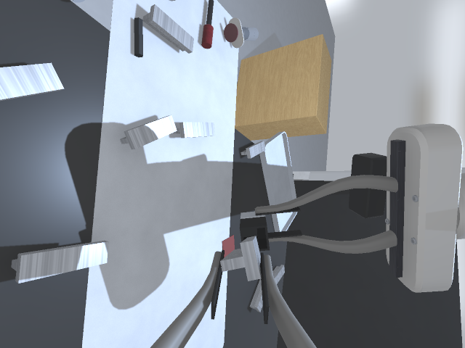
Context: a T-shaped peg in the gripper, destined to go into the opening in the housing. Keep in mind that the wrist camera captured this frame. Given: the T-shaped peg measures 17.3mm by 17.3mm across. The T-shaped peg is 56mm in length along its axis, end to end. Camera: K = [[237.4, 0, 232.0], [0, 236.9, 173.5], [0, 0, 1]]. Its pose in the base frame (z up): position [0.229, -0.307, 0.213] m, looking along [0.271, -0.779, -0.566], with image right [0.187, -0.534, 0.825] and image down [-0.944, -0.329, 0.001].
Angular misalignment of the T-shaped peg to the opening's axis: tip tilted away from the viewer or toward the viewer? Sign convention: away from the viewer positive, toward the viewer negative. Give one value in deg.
26
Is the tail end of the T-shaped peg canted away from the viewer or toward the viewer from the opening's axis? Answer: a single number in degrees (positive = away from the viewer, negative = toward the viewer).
-26
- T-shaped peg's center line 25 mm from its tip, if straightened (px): (246, 273)
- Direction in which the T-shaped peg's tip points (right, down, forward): [0.12, 0.21, 0.97]
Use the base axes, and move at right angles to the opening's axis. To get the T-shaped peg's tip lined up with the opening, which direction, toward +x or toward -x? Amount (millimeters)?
2 mm +x
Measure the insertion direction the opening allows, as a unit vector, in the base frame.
[0.49, -0.72, -0.49]
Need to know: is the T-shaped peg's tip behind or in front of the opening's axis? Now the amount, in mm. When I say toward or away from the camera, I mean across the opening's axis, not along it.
1 mm behind
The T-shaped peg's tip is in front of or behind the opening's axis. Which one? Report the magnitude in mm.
1 mm behind
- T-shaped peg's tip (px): (246, 250)
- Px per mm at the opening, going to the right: 1.3
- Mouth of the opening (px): (254, 239)
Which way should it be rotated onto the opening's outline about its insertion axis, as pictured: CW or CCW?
CW
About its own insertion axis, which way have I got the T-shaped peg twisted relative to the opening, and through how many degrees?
Counterclockwise, through 7 degrees.
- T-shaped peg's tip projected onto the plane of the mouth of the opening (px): (246, 240)
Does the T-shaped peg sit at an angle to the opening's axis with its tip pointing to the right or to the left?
Right
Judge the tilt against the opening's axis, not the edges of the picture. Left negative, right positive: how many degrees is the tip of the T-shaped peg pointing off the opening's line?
3°
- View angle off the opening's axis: 29°
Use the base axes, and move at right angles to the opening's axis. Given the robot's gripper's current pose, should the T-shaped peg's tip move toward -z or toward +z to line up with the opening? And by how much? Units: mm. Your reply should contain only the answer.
5 mm +z
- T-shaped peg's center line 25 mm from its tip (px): (243, 255)
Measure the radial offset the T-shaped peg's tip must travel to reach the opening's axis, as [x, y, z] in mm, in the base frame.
[1.7, -2.4, 5.2]
